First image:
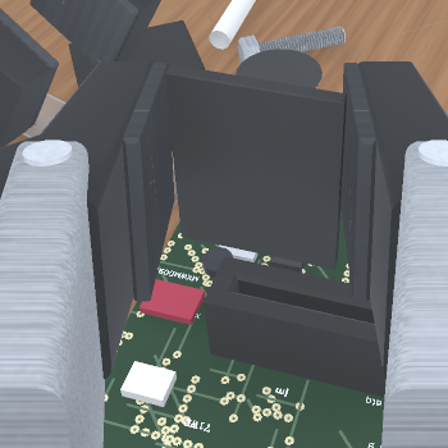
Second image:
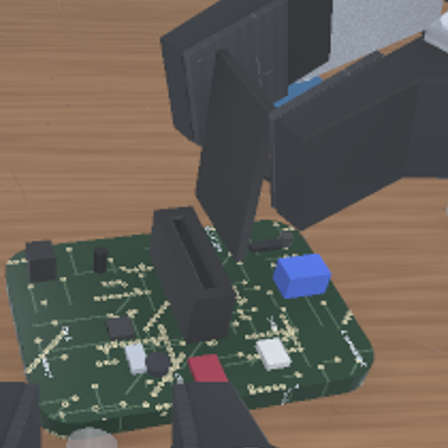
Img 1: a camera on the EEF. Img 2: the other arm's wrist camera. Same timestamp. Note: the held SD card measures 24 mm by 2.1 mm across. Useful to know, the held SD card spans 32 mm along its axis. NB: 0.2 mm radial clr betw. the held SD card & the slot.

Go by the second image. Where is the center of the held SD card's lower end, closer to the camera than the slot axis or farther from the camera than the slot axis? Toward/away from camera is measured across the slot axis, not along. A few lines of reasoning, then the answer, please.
The second image: lower end at (218, 227), slot at (193, 250)
The first image: lower end at (258, 248), slot at (307, 299)
Let g be the gap along the axis, d the offset away from the second image's camera, and s the offset to the right in the second image
s ≈ 4.5 mm
In the second image it looks 5.5 mm out along the axis: 0.78 g + 0.63 d - 0.01 s = 5.5
In the first image it looks 7.5 mm out along the axis: 0.62 g - 0.52 d - 0.59 s = 7.5
Solving: g = 11.7 mm, d = -5.6 mm
So: Closer
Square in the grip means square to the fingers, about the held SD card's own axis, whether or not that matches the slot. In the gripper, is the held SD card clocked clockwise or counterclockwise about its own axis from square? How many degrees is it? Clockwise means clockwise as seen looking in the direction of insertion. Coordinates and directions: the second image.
Clockwise, 15°
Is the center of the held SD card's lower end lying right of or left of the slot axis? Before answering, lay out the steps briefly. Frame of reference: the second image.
Lower end at (218, 227), slot at (193, 250)
Gap along the axis ≈ 11.7 mm
Pushed straight in, it lands at (210, 269)
Its miss has a component of 20.1 px right
Scale that way ≈ 4.43 px/mm
Offset = 20.1 / 4.43 = 4.5 mm
So: Right
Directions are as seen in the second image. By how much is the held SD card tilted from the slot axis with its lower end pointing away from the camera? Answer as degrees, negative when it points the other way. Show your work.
Lower end at (218, 227)
30 mm back along its center line: (244, 88)
If it were straight, that would be at (245, 91)
The difference has a component of 3.1 px farther from the camera
At about 2.77 px/mm, that's 3.1 / 2.77 = 1.1 mm
Its upper end leans asin(1.1 / 30) = 2° that way, so its lower end points closer to the camera
So: -2
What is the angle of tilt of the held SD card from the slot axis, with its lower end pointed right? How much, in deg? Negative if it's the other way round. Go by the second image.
1
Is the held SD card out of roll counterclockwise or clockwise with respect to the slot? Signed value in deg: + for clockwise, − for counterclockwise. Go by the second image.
-2
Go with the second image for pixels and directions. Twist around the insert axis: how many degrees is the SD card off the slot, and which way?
2°, counterclockwise
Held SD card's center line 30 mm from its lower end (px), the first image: (254, 94)
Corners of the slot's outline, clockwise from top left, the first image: (237, 277), (384, 309), (381, 322), (232, 289)
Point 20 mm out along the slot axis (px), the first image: (305, 210)
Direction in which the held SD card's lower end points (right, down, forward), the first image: [0.00, 0.80, 0.60]
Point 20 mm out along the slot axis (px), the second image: (206, 174)
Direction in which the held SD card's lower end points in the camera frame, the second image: [-0.06, 0.66, 0.74]
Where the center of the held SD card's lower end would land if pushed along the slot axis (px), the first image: (262, 298)
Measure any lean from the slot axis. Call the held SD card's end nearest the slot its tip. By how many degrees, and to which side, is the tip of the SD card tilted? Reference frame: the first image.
2° to the left
